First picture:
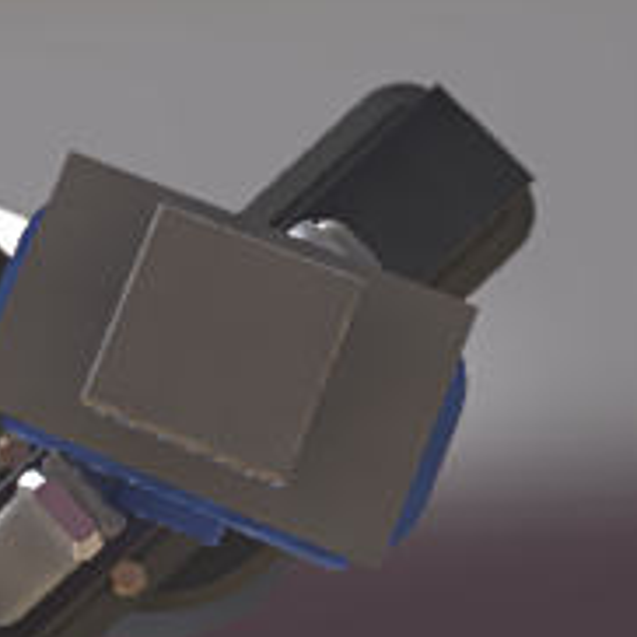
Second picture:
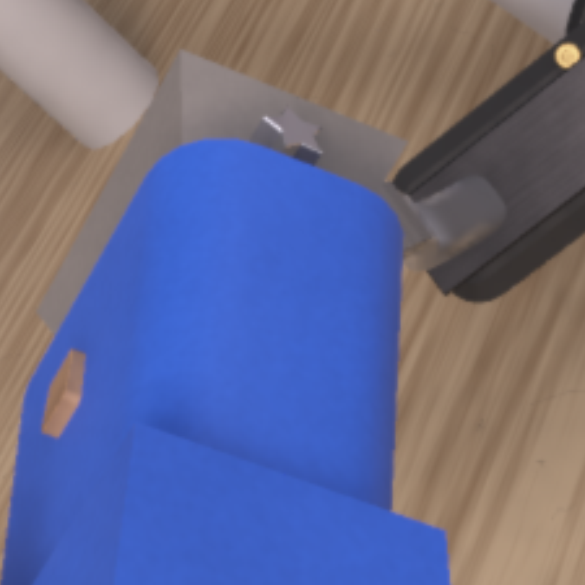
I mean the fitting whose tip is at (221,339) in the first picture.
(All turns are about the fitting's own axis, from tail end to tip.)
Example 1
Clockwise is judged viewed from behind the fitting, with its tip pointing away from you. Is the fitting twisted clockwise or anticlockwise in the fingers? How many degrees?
25 degrees clockwise
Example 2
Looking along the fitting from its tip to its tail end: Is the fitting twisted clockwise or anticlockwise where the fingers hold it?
anticlockwise
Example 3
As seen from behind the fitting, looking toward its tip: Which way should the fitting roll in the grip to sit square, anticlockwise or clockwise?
anticlockwise
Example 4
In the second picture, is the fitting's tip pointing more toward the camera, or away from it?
away
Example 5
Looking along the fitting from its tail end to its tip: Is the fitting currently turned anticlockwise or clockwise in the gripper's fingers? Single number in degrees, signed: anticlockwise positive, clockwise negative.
-25
